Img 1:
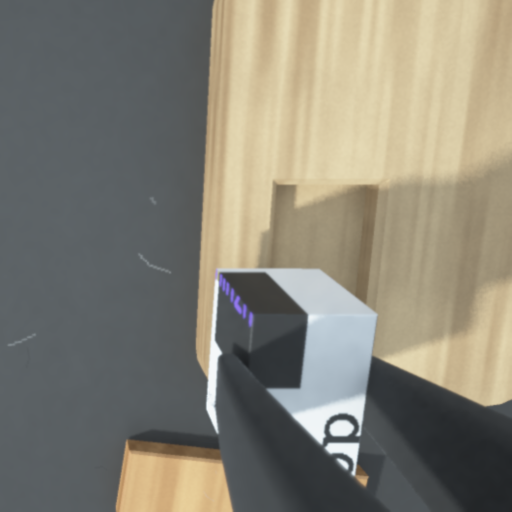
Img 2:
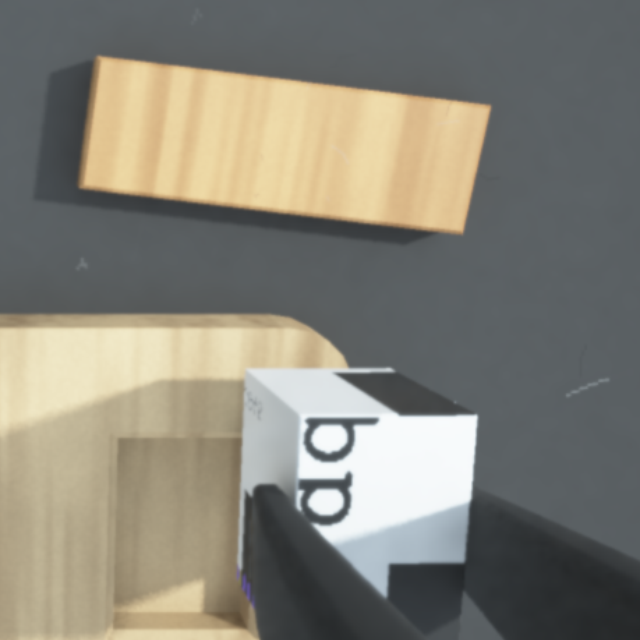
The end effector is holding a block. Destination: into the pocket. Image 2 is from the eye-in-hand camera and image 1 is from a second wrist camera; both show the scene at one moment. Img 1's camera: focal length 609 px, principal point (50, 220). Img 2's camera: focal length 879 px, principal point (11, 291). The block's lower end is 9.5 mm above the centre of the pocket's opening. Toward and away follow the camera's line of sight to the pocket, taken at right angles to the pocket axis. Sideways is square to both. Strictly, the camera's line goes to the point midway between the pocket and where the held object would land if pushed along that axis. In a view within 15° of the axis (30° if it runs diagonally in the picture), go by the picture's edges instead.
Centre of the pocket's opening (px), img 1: (324, 260)
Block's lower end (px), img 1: (260, 340)
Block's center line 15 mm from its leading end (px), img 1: (285, 374)
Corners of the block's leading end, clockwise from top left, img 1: (216, 268), (318, 268), (302, 408), (206, 407)
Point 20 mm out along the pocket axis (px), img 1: (368, 287)
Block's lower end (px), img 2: (311, 475)
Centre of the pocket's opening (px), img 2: (186, 540)
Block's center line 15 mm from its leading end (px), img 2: (350, 513)
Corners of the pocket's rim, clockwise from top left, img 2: (118, 440), (261, 440), (250, 634), (114, 634)
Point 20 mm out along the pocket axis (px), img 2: (213, 605)
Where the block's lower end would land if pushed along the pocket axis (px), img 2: (292, 451)
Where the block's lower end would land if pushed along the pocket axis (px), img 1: (247, 324)
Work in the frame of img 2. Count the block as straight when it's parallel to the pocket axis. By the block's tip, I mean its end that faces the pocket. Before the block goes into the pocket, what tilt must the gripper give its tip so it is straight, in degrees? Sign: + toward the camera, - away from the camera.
+2°
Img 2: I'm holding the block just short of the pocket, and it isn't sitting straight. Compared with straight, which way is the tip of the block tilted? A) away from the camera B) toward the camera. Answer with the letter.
A
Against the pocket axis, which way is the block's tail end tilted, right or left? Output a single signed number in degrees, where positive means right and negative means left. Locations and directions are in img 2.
2
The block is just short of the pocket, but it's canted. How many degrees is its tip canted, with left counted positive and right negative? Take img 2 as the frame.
+2°
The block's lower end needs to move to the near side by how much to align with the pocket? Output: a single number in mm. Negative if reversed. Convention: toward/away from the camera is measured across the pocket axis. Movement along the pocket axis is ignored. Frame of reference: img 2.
-4.6
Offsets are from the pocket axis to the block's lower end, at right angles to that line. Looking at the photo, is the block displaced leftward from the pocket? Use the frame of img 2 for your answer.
No
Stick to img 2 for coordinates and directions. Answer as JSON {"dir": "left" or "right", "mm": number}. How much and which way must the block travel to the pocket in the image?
{"dir": "left", "mm": 22.4}
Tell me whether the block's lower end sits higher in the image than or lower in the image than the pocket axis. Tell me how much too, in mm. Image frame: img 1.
15.6 mm lower
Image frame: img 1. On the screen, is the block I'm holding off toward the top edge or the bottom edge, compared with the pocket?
bottom
